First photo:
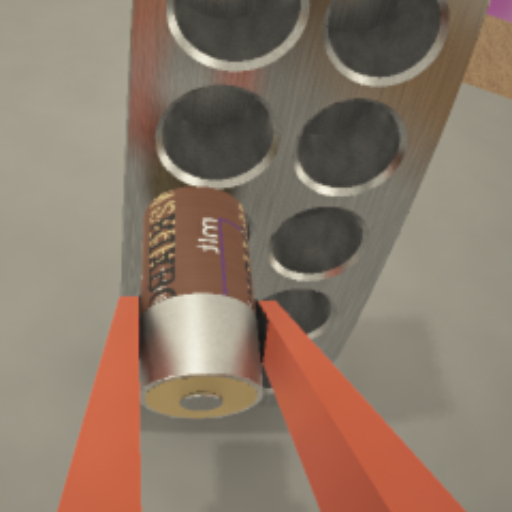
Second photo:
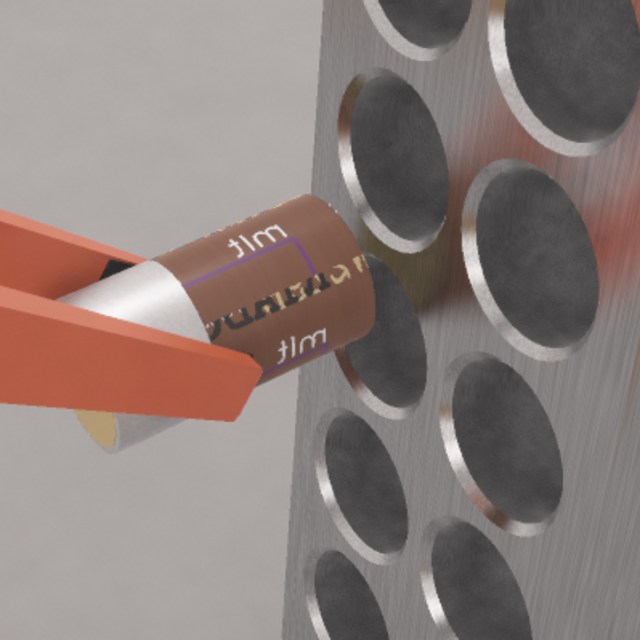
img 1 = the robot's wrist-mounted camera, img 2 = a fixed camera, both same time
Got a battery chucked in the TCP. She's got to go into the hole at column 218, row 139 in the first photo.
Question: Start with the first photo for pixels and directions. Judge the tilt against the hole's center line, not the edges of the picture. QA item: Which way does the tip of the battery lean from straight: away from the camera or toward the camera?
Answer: The tip leans 8° toward the camera.
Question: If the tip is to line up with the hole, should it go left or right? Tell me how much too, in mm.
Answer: 10 mm right
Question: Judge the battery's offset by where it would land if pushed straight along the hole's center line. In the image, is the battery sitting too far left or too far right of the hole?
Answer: Left
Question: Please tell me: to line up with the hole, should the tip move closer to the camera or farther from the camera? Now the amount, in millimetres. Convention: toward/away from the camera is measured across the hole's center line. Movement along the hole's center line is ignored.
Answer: 24 mm closer
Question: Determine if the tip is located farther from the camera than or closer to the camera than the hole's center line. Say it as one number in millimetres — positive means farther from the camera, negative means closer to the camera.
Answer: 24
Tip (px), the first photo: [194, 219]
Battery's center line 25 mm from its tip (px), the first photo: [197, 285]
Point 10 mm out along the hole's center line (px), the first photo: [221, 159]
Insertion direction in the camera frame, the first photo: [-0.02, -0.67, 0.75]
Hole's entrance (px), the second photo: [390, 161]
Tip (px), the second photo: [332, 265]
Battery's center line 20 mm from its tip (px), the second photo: [253, 301]
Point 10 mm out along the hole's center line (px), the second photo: [350, 172]
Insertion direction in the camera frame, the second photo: [0.86, -0.26, 0.44]
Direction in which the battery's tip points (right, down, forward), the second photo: [0.85, -0.38, 0.37]
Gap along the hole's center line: 9 mm
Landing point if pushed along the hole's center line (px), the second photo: [366, 255]
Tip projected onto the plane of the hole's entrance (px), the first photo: [193, 201]
